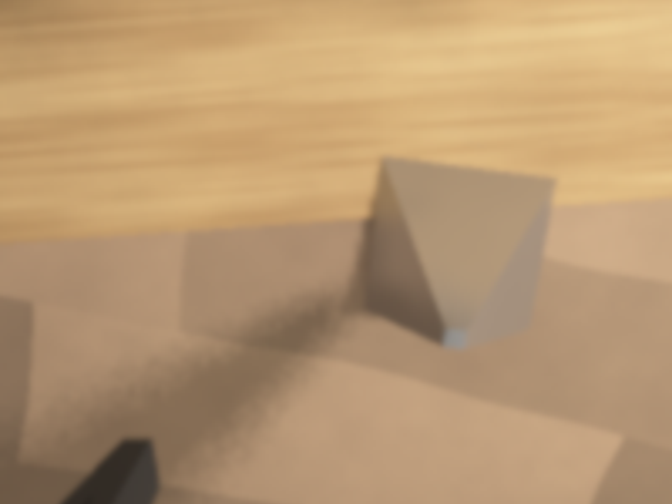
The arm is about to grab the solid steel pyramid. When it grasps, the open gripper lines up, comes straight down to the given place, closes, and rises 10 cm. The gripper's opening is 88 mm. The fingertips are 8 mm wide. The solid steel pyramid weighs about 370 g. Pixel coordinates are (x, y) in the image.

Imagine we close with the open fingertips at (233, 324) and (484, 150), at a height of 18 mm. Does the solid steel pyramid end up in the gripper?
No
